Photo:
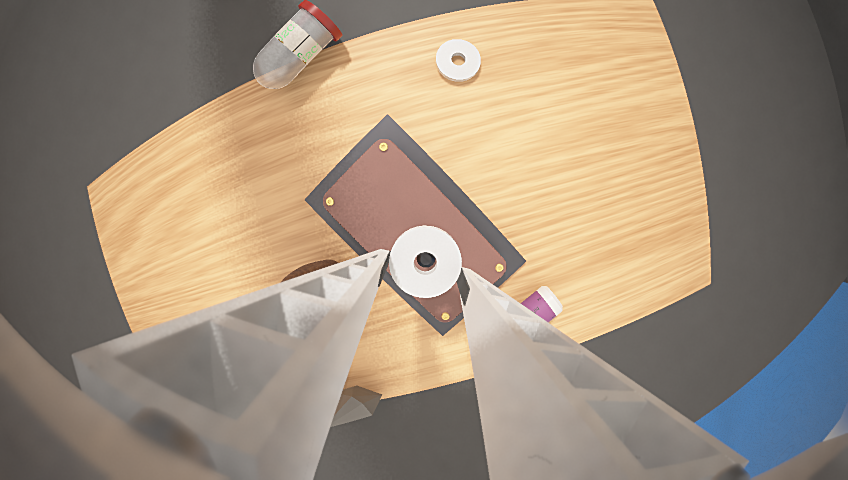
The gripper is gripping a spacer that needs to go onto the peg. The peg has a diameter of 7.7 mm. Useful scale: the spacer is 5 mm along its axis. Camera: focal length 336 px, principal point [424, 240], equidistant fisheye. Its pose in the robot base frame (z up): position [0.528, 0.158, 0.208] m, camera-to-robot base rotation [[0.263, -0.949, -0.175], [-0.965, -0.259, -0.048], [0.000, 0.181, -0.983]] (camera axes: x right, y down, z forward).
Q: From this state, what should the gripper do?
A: It's lined up and straight, so push it straight on.
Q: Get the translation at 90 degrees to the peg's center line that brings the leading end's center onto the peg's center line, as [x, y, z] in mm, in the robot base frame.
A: [-0.4, -0.4, 0.0]
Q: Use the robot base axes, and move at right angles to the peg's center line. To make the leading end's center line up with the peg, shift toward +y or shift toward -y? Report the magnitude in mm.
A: 0 mm
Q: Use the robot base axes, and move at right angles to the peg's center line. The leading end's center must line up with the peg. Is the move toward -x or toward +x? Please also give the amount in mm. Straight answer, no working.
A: 0 mm
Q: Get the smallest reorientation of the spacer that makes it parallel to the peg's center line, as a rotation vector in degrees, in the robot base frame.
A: [0, 0, 0]
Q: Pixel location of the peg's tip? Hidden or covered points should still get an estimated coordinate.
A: [426, 259]
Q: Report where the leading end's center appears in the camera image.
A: [425, 260]
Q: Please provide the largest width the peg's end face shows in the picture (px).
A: 11 px
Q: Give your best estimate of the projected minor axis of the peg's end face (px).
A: 11 px
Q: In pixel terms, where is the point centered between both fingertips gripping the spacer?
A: [423, 266]
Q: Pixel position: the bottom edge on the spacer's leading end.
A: [425, 293]
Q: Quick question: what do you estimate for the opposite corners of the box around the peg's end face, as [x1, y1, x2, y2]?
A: [420, 254, 431, 265]
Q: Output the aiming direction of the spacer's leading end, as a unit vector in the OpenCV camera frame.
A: [0.00, -0.18, 0.98]
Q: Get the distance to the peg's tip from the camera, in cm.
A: 13.6 cm
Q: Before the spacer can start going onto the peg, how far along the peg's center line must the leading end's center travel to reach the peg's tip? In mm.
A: Can't tell exactly from nearly end-on: probably 0 to 10 mm. A look from the side would help.
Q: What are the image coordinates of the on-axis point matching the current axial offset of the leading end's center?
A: [426, 261]
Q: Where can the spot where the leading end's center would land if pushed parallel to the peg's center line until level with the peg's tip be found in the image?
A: [425, 258]
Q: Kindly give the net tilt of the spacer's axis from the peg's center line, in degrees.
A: 0 deg
